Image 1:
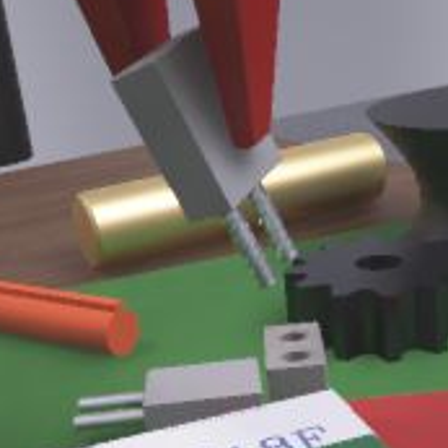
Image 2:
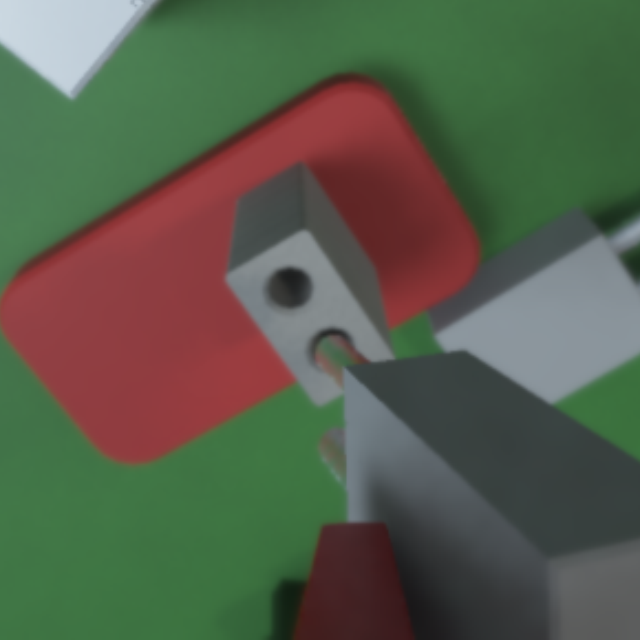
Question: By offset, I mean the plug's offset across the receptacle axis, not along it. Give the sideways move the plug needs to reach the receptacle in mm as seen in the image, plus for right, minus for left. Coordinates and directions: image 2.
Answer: -1.5 mm
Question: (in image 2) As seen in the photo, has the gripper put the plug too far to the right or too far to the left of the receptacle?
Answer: It has put it too far to the right.
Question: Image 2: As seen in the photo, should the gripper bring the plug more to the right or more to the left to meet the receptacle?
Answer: It should bring it more to the left.
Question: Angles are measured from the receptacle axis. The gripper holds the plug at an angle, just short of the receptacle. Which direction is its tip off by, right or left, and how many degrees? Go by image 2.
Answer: Left, 17 degrees
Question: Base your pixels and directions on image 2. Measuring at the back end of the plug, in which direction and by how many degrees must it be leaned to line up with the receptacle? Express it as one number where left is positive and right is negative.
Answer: +17°
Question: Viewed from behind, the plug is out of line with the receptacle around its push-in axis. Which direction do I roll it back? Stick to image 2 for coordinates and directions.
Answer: Counterclockwise
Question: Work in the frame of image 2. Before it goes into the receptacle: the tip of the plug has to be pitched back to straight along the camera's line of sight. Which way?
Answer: Toward the lens
